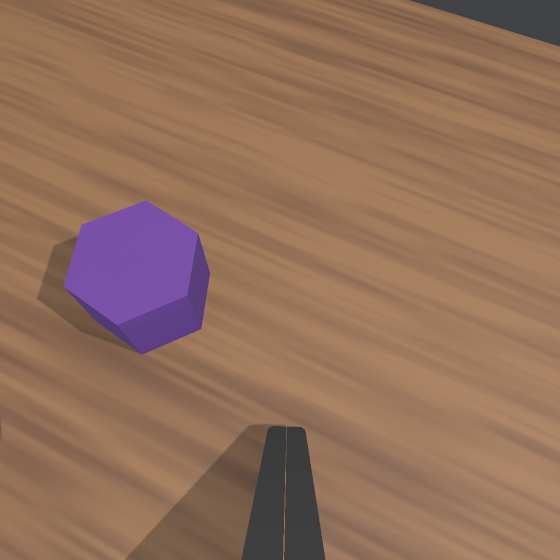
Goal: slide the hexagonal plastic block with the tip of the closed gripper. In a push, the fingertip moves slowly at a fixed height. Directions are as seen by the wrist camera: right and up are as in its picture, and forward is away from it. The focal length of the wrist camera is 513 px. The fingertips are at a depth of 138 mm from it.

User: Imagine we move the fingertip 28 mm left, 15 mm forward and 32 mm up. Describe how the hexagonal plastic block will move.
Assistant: It slides, and turns counterclockwise by about 5° (seen from above).
